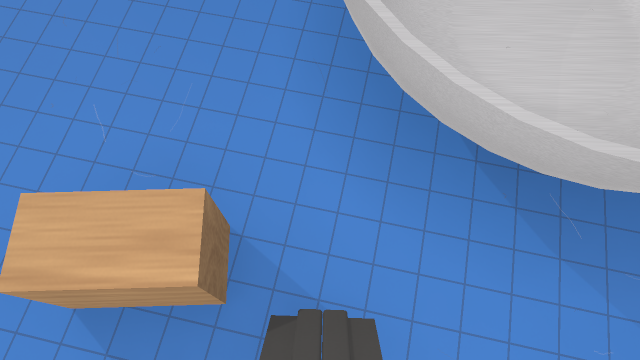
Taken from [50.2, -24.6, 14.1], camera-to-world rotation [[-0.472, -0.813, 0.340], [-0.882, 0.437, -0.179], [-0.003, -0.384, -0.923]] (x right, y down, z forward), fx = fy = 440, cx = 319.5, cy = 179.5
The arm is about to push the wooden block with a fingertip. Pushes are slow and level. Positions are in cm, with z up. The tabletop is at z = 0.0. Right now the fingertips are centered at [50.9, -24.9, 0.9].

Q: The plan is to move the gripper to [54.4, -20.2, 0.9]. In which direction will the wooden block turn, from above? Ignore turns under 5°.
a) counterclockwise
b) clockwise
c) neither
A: c

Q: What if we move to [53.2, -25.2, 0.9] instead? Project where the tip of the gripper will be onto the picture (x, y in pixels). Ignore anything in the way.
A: [294, 258]
